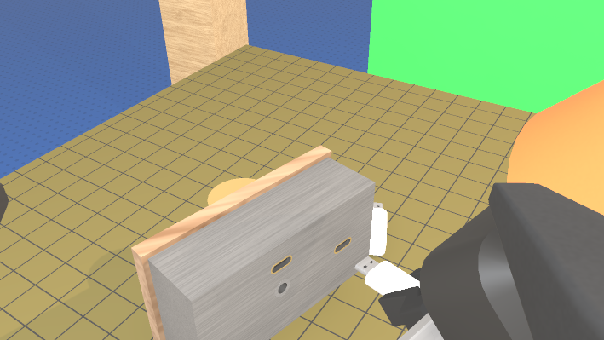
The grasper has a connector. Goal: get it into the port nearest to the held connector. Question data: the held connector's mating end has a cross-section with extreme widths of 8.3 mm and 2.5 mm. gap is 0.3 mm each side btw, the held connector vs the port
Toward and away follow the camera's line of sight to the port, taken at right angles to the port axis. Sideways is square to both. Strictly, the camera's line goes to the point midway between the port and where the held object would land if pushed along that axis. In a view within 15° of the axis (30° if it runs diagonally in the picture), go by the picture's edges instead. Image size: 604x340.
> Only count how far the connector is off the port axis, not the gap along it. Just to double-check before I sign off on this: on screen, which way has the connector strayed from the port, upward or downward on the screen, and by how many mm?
Downward, 1.5 mm
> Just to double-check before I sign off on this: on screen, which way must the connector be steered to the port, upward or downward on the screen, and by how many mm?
Upward, 1.5 mm
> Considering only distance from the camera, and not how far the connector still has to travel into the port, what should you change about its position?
Move it closer to the camera
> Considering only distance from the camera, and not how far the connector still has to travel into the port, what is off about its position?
It is too far from the camera
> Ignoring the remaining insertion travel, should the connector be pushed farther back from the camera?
No.
